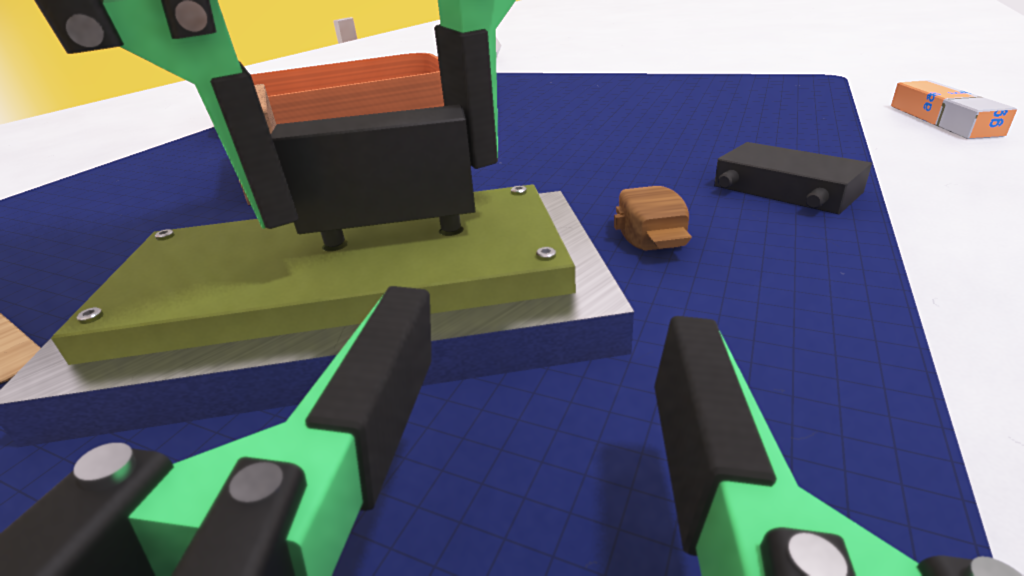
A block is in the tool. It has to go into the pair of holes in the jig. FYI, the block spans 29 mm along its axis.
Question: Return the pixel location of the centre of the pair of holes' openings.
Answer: [393, 237]

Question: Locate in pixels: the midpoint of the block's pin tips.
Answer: [393, 235]

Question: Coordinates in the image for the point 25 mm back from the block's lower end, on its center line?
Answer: [372, 140]

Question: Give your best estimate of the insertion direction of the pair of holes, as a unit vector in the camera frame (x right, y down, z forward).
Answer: [0.08, 0.84, 0.53]

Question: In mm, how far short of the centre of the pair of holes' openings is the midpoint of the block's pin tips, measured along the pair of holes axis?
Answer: 0 mm

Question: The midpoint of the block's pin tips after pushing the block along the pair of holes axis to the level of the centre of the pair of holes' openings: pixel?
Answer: [393, 237]

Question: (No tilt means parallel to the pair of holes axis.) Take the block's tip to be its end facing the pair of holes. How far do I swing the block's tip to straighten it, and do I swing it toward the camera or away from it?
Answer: 4°, toward the camera

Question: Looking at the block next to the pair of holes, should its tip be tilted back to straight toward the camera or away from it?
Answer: Its tip should be tilted back toward the camera.

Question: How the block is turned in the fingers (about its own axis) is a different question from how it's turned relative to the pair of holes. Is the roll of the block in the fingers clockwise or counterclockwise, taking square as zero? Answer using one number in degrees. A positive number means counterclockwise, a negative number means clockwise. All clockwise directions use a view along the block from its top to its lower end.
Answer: -22
